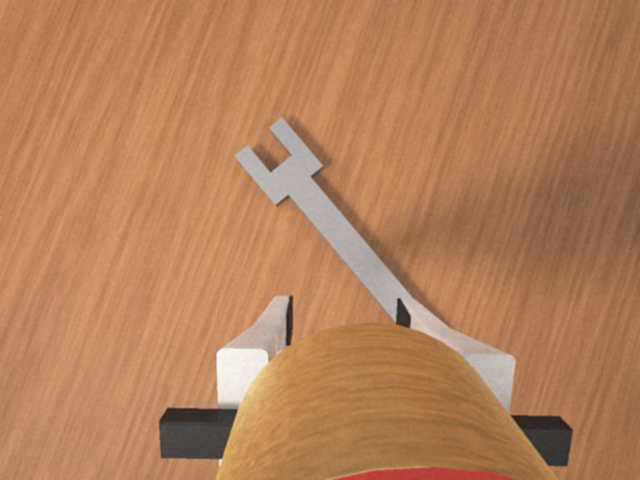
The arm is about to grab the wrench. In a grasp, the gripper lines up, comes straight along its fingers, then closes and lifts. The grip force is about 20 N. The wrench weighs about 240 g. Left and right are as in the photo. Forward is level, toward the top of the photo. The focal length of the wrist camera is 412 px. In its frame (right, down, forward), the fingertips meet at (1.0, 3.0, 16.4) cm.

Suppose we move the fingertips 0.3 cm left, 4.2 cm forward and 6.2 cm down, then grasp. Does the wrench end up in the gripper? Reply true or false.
false

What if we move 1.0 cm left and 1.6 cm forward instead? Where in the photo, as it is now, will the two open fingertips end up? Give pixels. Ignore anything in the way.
(268, 272) and (370, 275)

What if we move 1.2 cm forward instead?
(294, 284) and (396, 286)

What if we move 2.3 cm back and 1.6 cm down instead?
(294, 364) and (389, 366)

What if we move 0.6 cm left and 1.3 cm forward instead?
(279, 280) and (381, 282)

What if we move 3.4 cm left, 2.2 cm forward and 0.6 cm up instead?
(204, 259) and (310, 261)

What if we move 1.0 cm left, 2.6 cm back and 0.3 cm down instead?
(268, 379) and (371, 381)

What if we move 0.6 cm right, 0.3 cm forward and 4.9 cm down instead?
(310, 297) and (390, 299)

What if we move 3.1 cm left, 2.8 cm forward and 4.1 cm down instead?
(236, 249) and (317, 251)
